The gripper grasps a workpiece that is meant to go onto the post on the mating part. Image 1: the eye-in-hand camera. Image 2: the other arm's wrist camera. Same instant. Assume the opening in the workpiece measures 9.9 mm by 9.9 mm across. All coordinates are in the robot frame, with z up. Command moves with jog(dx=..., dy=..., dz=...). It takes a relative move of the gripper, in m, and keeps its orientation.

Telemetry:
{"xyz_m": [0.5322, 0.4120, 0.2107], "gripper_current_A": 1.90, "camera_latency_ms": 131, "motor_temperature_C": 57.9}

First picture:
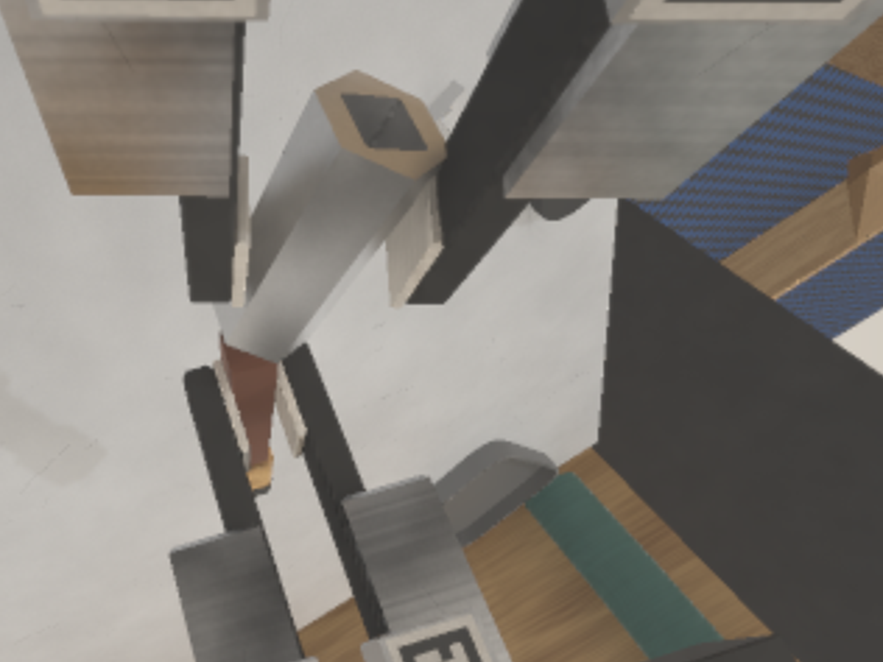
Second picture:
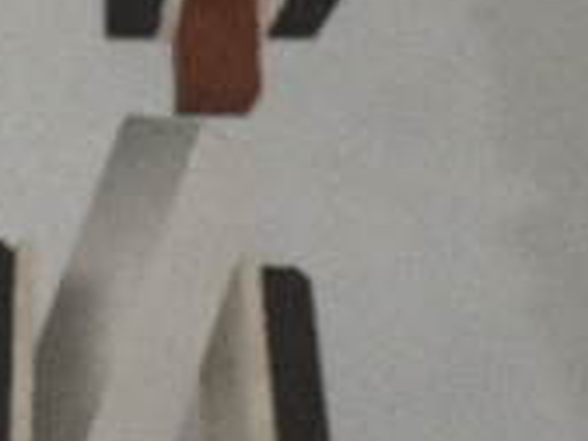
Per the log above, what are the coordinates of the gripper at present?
[0.5322, 0.4120, 0.2107]
